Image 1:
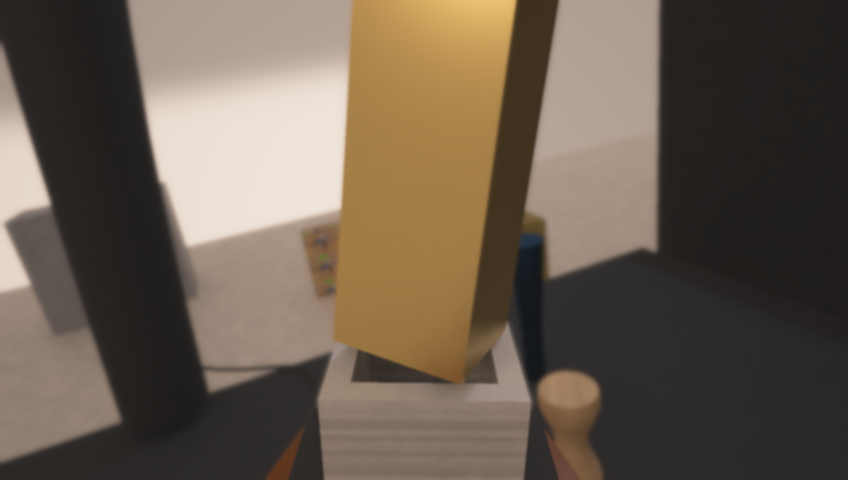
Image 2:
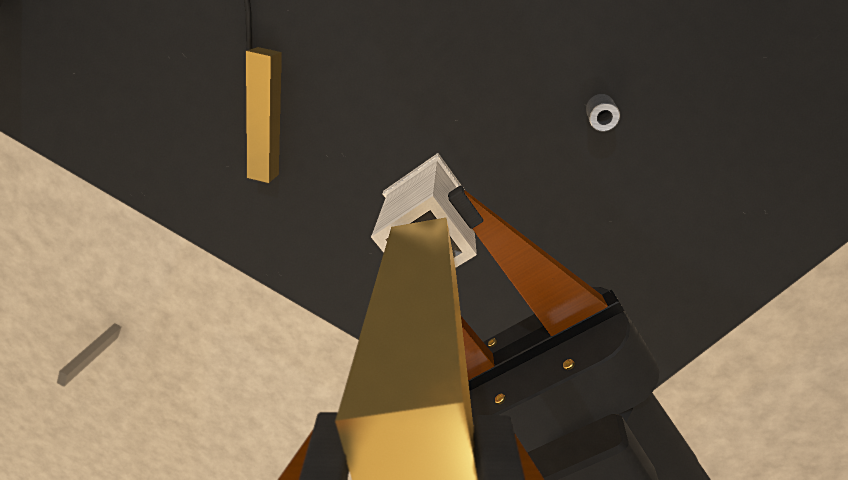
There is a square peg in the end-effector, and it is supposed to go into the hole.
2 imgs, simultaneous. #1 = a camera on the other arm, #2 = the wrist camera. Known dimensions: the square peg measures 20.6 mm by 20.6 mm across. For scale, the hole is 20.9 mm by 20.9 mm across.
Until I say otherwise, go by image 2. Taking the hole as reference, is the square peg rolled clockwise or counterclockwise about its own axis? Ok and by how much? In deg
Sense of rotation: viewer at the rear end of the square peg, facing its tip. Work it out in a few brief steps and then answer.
Across its tip, its midline runs from (396, 252) to (451, 243)
Matched to the hole, that would run from (401, 263) to (446, 232)
So it's rolled about 25° clockwise
Final answer: 25 degrees clockwise
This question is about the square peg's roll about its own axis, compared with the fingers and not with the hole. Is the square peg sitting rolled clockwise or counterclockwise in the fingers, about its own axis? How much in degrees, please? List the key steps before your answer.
Across its tip, its midline runs from (396, 252) to (451, 243)
Square in the fingers, that would run from (396, 247) to (451, 249)
So it's rolled about 12° counterclockwise
Final answer: 12 degrees counterclockwise
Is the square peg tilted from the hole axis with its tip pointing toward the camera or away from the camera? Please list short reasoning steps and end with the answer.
If it were straight, the square peg would be seen about 25° from end-on
It's seen about 19° from end-on
Its rear end leans 25 - 19 = 6° toward the camera, so its tip points away from the camera
Final answer: Away
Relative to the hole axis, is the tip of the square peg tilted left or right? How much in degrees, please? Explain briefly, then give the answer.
Tip at (423, 248)
50 mm back along its center line: (420, 305)
If it were straight, that would be at (414, 323)
The difference has a component of 4.0 px right
At about 3.56 px/mm, that's 4.0 / 3.56 = 1.1 mm
Its rear end leans asin(1.1 / 50) = 1° that way, so its tip points left
Final answer: 1 degree left
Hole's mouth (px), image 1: (424, 342)
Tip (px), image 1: (424, 333)
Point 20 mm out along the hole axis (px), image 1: (425, 225)
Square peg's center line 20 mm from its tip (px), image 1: (438, 212)
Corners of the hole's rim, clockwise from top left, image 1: (367, 310), (483, 311), (498, 383), (350, 382)
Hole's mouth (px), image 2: (423, 246)
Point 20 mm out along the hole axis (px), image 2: (420, 270)
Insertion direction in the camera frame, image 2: [0.06, -0.41, 0.91]
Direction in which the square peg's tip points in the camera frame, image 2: [0.02, -0.31, 0.95]
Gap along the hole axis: 1.7 mm
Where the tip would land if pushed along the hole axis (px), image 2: (424, 246)
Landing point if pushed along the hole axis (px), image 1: (424, 343)
